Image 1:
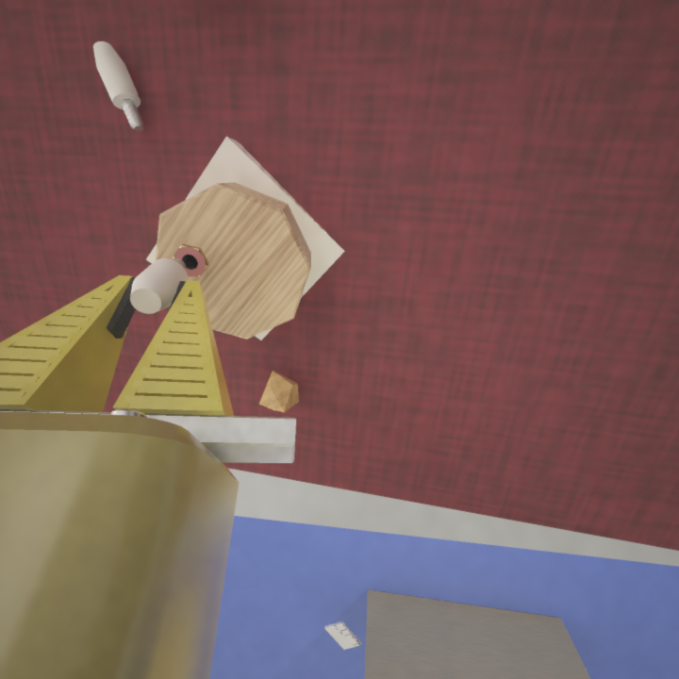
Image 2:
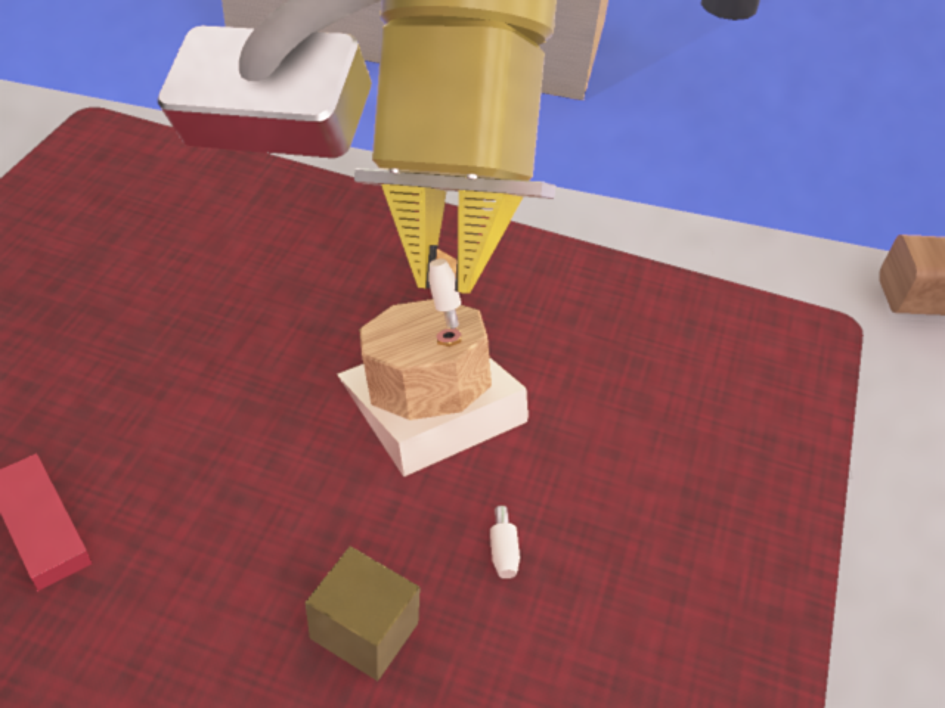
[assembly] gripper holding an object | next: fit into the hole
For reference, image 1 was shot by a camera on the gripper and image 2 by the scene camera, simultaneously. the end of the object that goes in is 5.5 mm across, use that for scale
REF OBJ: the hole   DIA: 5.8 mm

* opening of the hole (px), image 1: (189, 262)
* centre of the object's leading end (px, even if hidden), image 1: (177, 265)
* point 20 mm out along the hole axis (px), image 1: (166, 278)
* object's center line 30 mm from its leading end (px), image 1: (148, 298)
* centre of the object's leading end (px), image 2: (453, 326)
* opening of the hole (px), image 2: (448, 335)
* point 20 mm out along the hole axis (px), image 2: (444, 296)
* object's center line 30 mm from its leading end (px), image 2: (438, 266)
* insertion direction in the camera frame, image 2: [0.09, 0.83, 0.55]
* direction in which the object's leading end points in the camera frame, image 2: [0.20, 0.86, 0.48]
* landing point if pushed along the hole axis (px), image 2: (454, 335)
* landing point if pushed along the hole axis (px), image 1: (182, 262)
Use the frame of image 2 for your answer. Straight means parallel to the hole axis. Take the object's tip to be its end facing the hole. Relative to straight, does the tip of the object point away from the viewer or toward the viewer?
toward
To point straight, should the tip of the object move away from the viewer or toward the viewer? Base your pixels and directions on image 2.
away
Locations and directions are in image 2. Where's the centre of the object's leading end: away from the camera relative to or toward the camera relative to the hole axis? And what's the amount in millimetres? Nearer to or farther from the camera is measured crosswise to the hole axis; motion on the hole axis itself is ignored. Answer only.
toward, 1 mm
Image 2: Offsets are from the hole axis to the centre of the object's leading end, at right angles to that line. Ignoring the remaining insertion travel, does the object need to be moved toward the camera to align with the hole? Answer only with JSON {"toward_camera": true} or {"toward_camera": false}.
{"toward_camera": false}
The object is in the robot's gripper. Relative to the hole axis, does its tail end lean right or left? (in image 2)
left
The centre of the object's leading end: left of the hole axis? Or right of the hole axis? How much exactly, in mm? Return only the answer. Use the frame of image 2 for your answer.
right, 2 mm
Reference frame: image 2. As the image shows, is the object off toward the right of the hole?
Yes
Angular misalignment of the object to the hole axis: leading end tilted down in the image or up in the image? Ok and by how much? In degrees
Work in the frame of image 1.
up, 2 deg
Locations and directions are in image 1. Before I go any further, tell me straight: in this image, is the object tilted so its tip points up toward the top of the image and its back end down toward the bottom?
Yes
